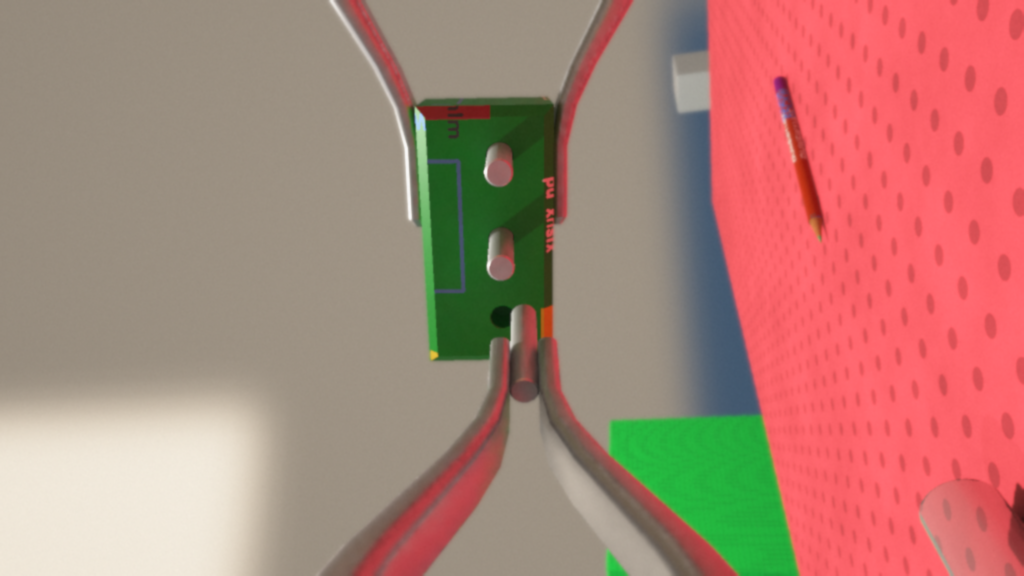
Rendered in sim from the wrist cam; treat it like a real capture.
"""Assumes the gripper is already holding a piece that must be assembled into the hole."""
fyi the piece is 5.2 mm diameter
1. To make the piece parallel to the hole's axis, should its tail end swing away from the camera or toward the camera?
toward
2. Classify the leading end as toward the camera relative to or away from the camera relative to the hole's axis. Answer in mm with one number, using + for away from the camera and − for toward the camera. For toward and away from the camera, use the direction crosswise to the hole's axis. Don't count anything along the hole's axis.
-4.9
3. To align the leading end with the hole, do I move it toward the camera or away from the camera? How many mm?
4.9 mm away
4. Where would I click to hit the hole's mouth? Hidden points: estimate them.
(502, 317)
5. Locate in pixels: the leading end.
(523, 314)
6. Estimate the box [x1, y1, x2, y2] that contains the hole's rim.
[490, 306, 514, 328]
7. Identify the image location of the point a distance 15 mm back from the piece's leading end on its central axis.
(524, 351)
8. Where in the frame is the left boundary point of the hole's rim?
(490, 317)
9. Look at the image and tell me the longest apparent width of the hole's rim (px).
24
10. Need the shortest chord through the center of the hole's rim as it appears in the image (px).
22
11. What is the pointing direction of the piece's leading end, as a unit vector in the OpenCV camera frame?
[0.01, -0.43, 0.90]
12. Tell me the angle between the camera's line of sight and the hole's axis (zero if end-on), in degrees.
22
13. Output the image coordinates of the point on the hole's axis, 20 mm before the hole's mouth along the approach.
(502, 354)
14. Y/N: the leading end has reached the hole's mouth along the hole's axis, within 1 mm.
no
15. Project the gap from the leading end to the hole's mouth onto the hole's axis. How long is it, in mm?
11.2 mm
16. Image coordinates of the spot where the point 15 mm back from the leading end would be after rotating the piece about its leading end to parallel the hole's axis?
(525, 343)
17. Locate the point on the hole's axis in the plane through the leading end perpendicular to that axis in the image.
(502, 336)
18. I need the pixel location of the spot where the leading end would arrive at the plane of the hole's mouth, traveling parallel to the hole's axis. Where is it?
(522, 296)
